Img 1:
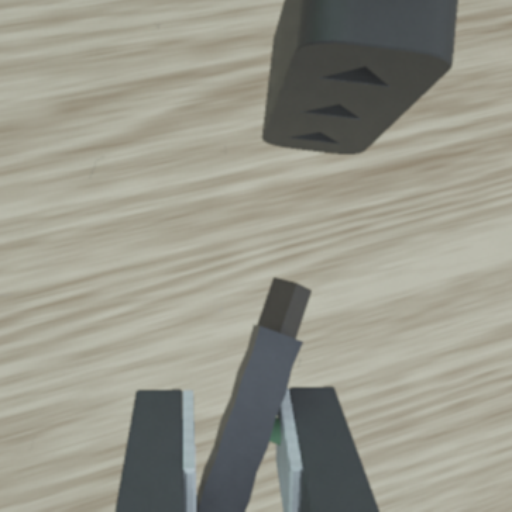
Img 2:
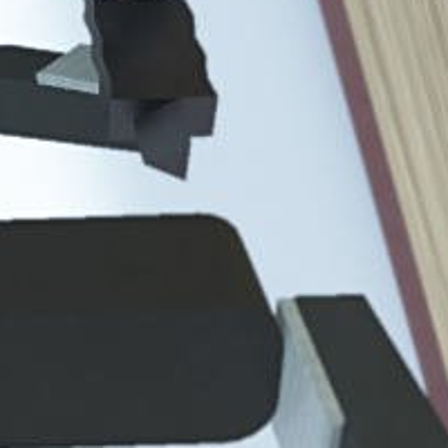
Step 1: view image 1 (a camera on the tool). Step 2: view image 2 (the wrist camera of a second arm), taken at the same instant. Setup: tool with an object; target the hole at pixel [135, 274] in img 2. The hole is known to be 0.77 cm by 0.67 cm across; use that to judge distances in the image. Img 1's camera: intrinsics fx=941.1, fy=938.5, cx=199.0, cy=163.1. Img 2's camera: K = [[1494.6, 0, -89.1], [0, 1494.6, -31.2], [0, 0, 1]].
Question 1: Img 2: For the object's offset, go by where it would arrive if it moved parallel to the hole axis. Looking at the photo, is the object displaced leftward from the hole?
No
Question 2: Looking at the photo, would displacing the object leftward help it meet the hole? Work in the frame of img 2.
Yes
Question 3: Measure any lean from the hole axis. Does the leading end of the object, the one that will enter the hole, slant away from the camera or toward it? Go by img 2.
away
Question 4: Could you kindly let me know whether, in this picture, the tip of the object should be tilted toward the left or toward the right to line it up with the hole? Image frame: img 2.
The tip should be tilted toward the right.
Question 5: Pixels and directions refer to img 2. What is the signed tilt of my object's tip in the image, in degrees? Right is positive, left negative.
-4°
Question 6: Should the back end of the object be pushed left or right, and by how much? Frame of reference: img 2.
Left, 4°
